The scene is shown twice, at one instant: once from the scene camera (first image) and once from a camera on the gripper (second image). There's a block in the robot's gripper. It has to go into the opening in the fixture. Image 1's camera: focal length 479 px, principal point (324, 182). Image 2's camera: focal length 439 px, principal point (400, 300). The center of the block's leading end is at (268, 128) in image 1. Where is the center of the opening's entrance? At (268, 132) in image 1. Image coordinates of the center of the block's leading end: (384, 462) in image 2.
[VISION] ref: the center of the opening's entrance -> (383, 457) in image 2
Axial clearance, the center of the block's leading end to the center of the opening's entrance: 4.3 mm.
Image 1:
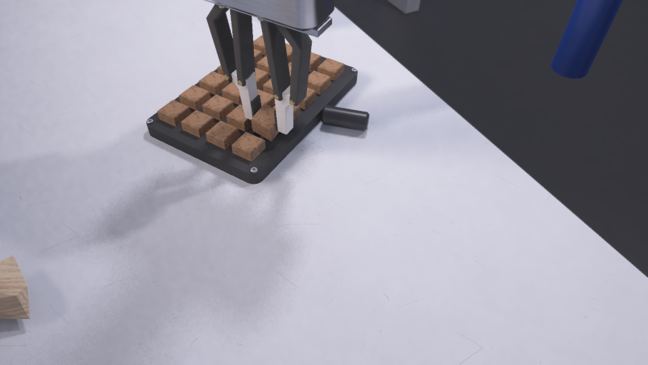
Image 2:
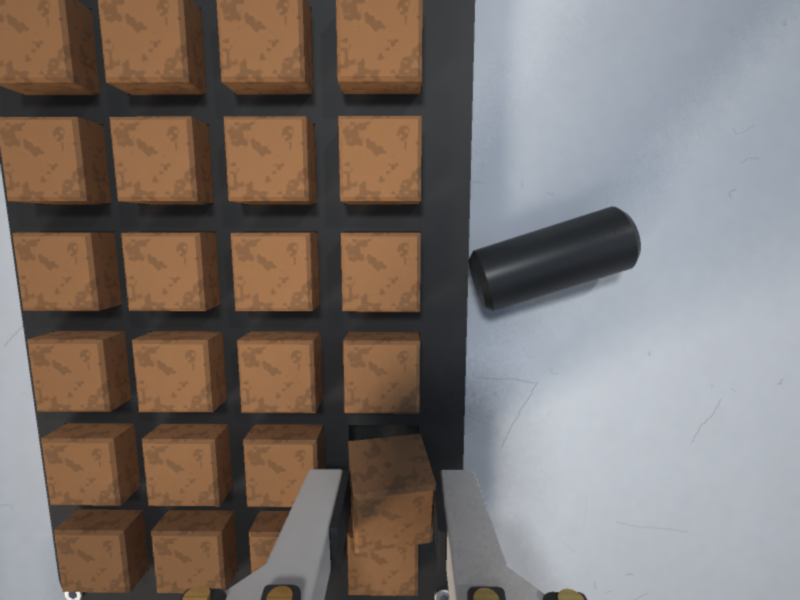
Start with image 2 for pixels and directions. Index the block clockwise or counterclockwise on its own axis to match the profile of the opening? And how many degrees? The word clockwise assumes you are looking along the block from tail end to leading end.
0 degrees

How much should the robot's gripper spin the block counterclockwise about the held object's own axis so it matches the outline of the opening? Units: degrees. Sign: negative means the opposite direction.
0

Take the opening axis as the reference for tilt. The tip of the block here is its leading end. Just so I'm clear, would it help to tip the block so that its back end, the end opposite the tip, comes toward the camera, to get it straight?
Yes

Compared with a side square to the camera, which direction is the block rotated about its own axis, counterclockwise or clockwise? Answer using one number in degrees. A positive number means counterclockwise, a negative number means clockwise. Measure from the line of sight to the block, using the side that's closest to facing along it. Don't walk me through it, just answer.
-8

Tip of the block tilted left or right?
Left

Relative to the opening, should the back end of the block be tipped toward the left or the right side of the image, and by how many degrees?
Toward the left side, 12 degrees
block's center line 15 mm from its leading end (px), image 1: (267, 119)
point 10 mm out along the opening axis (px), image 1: (267, 124)
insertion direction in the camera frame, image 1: [-0.03, 0.69, 0.72]
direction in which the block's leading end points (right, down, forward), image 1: [-0.06, 0.43, 0.90]
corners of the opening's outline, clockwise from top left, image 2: (348, 424), (419, 425), (418, 490), (349, 489)
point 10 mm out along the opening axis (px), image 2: (382, 475)
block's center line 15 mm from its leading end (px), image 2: (391, 503)
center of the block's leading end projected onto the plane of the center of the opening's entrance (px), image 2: (384, 455)
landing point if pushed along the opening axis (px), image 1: (268, 132)
